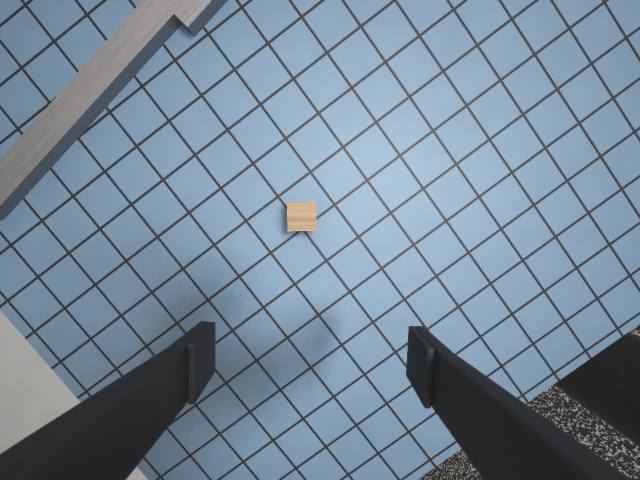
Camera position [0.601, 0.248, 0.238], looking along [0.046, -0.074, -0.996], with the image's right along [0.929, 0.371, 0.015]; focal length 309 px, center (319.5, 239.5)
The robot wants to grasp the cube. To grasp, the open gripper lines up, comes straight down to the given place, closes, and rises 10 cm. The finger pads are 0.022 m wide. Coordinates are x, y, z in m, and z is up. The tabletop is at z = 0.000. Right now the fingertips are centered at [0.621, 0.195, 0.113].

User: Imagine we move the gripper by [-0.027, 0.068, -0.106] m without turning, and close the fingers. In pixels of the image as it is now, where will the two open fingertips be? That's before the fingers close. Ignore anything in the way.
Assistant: [258, 188] and [367, 191]

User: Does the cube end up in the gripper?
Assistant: No
